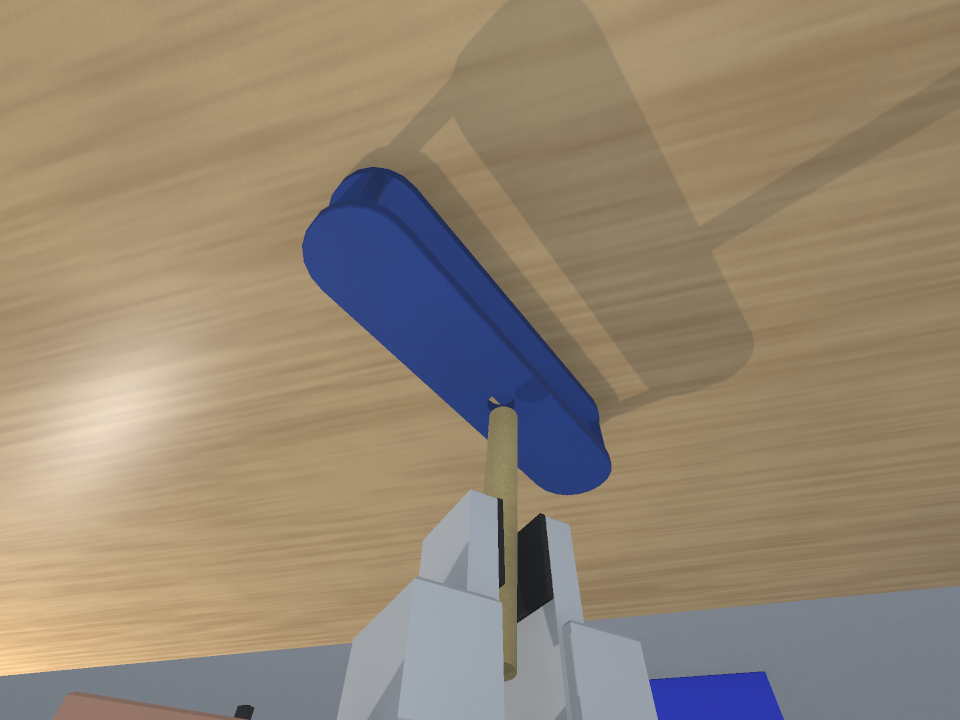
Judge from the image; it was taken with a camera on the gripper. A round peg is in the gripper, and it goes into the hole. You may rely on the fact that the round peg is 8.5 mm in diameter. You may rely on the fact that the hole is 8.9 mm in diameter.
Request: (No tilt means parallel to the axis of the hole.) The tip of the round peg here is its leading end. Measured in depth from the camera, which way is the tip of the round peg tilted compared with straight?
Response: Away from the camera
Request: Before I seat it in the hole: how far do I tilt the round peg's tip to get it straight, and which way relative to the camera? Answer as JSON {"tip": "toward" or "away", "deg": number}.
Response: {"tip": "toward", "deg": 6}
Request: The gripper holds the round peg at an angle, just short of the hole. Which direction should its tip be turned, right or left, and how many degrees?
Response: Left, 3 degrees
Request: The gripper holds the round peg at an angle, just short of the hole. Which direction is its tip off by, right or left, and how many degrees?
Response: Right, 3 degrees
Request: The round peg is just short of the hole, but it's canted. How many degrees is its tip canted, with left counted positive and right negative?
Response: -3°
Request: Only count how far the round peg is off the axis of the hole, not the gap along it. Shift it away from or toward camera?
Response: Toward
